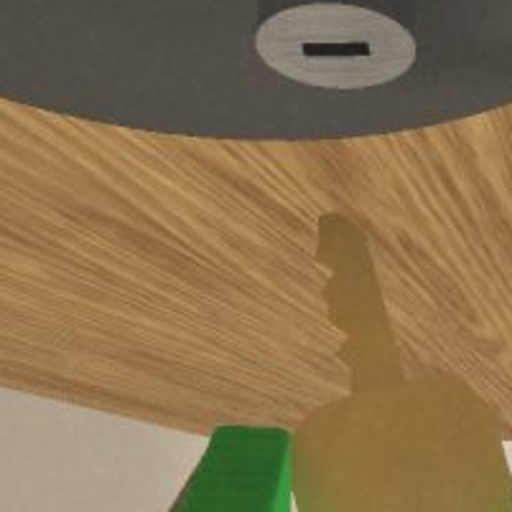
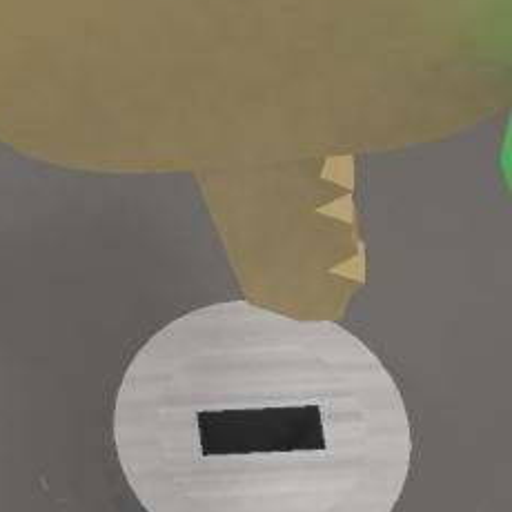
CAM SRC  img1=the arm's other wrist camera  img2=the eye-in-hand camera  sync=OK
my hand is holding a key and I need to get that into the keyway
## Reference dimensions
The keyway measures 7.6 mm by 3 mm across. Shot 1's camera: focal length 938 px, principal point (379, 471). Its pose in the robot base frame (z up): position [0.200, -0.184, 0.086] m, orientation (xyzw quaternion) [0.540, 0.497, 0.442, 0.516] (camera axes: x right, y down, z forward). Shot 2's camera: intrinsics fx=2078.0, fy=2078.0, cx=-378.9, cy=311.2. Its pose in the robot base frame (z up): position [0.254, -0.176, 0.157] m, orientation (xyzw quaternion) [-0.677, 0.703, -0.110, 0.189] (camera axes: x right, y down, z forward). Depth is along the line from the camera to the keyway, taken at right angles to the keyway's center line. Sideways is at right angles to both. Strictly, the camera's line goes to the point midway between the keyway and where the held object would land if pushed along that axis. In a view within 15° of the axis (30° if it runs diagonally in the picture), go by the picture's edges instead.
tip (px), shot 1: (327, 217)
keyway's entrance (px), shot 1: (335, 49)
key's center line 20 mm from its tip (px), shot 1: (374, 385)
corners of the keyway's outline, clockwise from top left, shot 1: (300, 43), (367, 41), (370, 55), (305, 57)
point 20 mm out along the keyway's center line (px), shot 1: (328, 220)
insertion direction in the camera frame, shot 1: [0.04, -1.00, 0.08]
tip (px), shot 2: (321, 301)
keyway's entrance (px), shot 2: (260, 430)
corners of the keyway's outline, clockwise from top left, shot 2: (196, 411), (318, 405), (326, 449), (202, 456)
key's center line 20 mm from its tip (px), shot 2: (266, 137)
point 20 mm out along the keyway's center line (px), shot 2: (319, 299)
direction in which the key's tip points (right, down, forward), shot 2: [0.41, 0.38, 0.83]
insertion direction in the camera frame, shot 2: [0.12, 0.41, 0.90]
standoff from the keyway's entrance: 19.7 mm
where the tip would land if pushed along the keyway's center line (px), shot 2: (262, 430)
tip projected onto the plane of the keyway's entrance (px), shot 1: (334, 49)
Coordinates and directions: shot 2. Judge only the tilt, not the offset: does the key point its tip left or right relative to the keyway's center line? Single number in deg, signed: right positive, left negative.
15
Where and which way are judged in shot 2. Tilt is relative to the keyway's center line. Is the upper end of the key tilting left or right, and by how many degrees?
Left, 15 degrees
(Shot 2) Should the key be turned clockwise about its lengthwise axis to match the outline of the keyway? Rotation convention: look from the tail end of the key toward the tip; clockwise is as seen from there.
no
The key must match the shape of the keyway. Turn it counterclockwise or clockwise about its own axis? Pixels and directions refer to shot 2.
counterclockwise
